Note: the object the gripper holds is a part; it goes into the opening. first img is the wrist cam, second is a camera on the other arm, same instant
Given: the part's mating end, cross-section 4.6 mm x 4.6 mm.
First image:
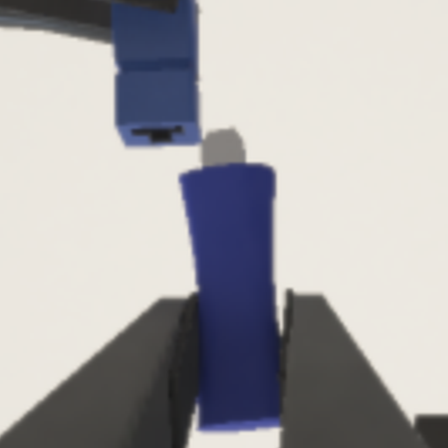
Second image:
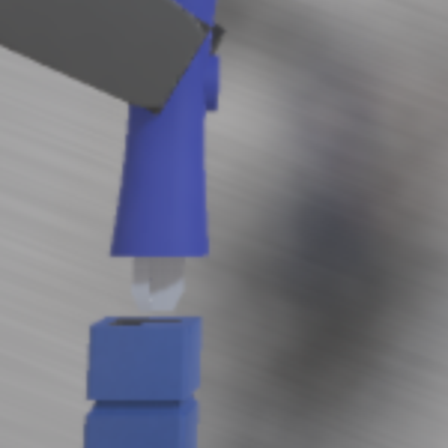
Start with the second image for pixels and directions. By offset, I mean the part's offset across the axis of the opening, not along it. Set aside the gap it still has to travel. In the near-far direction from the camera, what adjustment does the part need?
Move it nearer the camera.

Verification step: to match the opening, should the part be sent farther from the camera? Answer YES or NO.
NO

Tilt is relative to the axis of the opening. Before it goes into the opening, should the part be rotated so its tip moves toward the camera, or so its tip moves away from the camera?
It should be rotated so its tip moves away from the camera.

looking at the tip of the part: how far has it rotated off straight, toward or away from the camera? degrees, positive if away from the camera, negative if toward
-2.3°

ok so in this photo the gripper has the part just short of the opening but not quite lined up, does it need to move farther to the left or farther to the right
farther to the left
